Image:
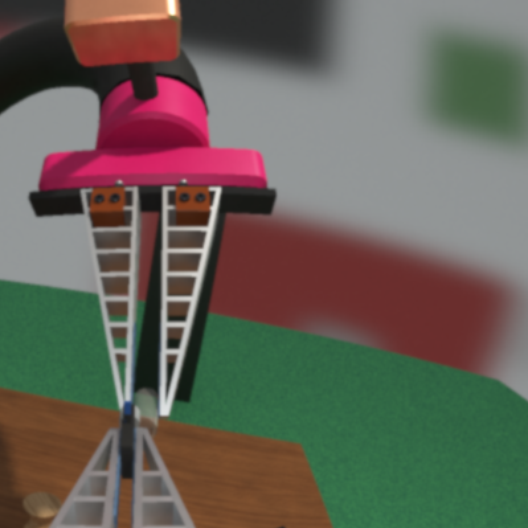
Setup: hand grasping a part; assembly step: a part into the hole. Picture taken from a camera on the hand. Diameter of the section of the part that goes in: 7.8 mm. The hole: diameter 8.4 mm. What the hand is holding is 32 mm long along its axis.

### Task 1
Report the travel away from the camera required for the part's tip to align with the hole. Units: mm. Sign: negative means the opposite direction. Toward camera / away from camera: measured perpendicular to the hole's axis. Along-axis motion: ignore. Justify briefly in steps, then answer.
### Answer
Tip at (129, 412), hole at (142, 429)
Gap along the axis ≈ 1.3 mm
Pushed straight in, it lands at (130, 410)
Its miss has a component of 16.5 px towards the camera
Scale that way ≈ 2.16 px/mm
Offset = 16.5 / 2.16 = 7.6 mm
Final answer: 7.6
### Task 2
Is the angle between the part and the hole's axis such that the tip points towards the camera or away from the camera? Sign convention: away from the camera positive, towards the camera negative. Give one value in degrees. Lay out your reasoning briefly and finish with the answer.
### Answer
If it were straight, the part would be seen about 29° from end-on
It's seen about 32° from end-on
Its tail end leans 32 - 29 = 3° away from the camera, so its tip points towards the camera
Final answer: -3
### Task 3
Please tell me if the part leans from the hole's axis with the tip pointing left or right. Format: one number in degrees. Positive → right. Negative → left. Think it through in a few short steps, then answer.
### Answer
Tip at (129, 412)
30 mm back along its center line: (127, 459)
If it were straight, that would be at (120, 455)
The difference has a component of 7.6 px right
At about 3.0 px/mm, that's 7.6 / 3.0 = 2.5 mm
Its tail end leans asin(2.5 / 30) = 5° that way, so its tip points left
Final answer: -5
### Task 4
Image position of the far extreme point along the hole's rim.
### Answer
(140, 438)
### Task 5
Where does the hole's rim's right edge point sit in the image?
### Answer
(152, 431)
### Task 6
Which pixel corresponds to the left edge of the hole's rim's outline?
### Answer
(132, 427)
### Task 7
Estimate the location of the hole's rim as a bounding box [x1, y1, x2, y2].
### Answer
[132, 420, 152, 438]
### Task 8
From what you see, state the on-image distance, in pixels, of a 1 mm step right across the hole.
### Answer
2.5
